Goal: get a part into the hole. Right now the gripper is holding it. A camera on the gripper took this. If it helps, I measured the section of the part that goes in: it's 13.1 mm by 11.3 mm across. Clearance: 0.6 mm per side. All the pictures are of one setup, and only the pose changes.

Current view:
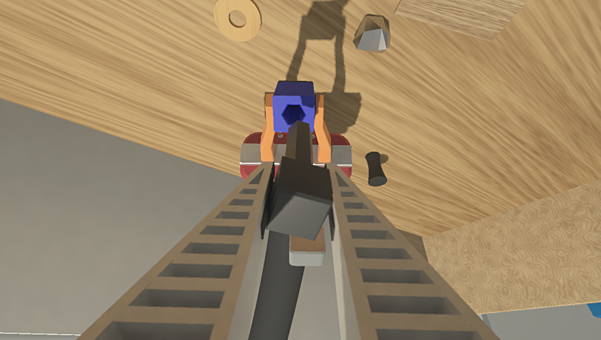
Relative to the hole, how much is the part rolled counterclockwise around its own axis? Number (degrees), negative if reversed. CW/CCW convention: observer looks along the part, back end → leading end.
-17
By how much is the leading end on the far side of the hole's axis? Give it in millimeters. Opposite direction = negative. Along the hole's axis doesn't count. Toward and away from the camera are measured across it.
-1.0
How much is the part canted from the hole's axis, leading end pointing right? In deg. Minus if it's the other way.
0
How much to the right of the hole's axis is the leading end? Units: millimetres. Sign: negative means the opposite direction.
4.3
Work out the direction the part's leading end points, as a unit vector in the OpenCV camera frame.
[0.01, -0.53, 0.85]

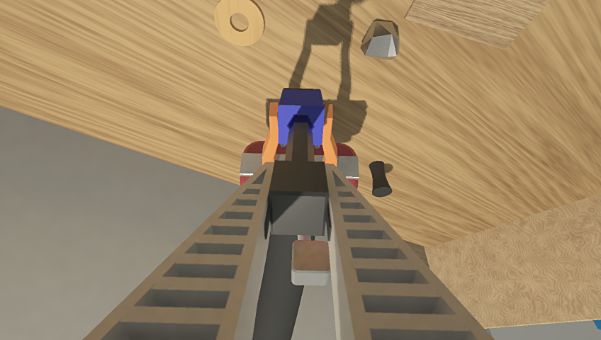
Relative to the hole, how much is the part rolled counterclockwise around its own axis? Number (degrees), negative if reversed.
0
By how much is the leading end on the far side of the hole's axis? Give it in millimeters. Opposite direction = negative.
0.0
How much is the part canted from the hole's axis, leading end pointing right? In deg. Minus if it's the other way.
0
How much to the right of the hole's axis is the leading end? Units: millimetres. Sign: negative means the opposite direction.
0.0
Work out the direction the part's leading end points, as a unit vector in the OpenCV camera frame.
[0.01, -0.52, 0.86]

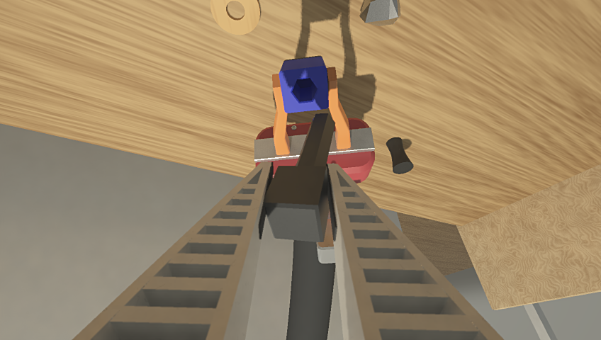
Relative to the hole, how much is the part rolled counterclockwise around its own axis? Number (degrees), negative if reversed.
1
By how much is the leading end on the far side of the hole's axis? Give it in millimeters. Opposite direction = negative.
13.3
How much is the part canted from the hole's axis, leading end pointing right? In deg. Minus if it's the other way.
12
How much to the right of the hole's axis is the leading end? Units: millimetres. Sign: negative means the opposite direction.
8.1
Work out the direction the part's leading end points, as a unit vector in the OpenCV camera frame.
[0.21, -0.63, 0.75]

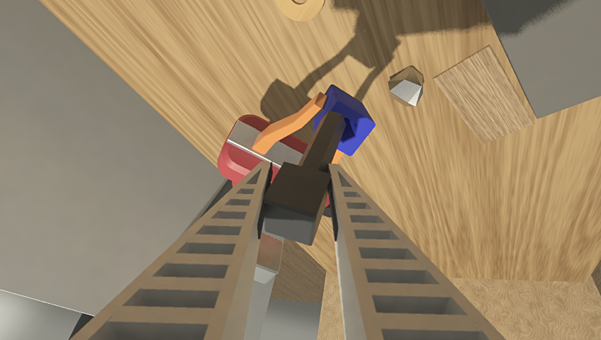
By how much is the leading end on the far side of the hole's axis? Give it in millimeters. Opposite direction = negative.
-9.4
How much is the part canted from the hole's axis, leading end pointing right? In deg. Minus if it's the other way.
20
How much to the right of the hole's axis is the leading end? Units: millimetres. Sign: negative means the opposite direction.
-4.2
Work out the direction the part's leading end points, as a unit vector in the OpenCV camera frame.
[0.32, -0.64, 0.70]

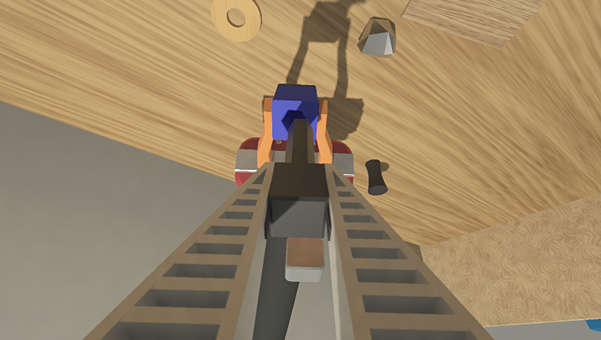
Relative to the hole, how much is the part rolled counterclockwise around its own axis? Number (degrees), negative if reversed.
1
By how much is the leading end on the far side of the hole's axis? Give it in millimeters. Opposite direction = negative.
-0.2
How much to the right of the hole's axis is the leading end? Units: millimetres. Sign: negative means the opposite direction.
3.5
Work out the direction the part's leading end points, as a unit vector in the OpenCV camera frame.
[0.01, -0.56, 0.83]

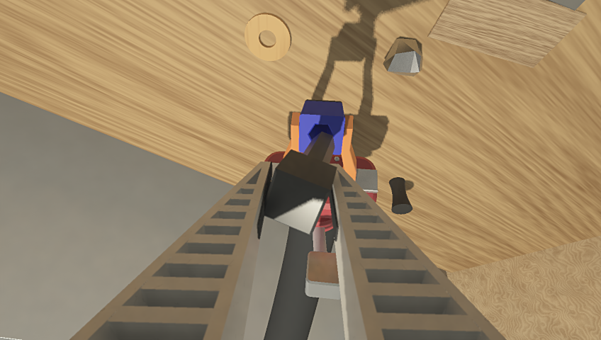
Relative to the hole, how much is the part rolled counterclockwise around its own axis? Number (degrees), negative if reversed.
-16
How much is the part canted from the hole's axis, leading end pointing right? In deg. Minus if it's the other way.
7
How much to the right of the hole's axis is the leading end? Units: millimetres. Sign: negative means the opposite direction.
1.9
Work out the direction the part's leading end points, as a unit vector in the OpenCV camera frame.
[0.22, -0.38, 0.90]

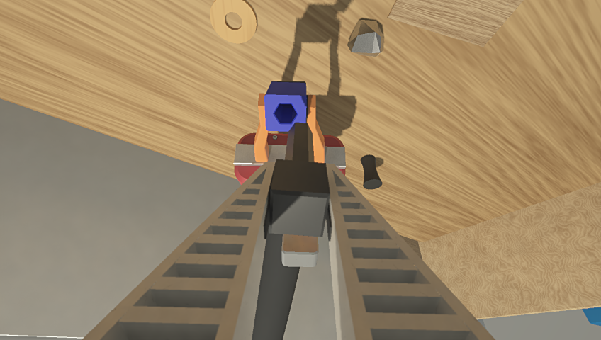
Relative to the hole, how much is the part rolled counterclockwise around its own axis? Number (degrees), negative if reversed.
-3
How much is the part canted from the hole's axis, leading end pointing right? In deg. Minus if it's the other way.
0
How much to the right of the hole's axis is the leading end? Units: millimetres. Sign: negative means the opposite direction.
9.8
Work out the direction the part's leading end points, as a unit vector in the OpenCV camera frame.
[0.01, -0.52, 0.86]
